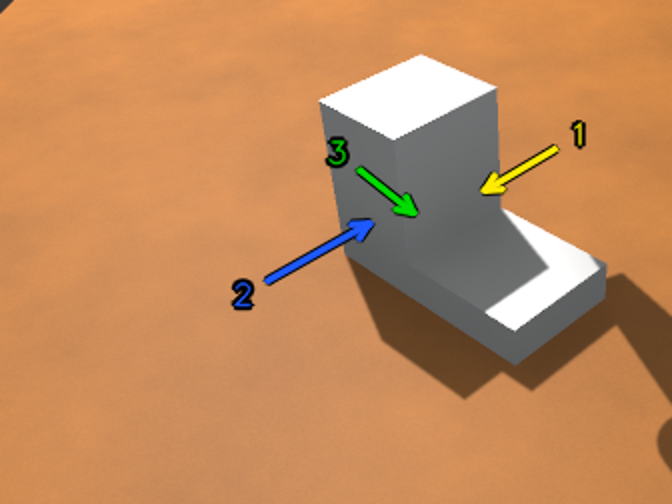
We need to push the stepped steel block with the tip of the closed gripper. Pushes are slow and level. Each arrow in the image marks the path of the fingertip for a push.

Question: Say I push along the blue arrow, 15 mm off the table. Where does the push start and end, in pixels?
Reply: From (267, 280) to (369, 223)

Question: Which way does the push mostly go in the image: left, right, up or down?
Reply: right

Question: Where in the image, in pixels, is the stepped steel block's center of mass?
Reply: (437, 200)

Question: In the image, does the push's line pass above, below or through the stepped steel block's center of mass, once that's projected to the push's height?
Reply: Above it

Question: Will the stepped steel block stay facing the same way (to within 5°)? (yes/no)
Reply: no
